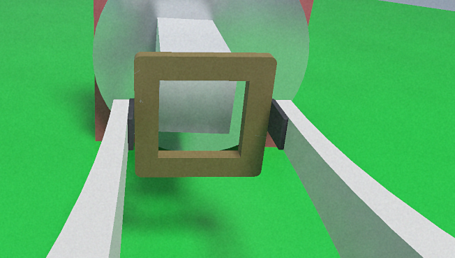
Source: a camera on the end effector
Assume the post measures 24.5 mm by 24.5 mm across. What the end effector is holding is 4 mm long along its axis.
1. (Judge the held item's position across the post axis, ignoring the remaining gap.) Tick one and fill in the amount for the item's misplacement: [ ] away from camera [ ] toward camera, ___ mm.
Away from camera, 1.6 mm
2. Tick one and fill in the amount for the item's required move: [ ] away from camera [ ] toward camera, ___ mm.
Toward camera, 1.6 mm
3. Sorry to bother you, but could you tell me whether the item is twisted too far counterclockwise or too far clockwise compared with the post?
Counterclockwise
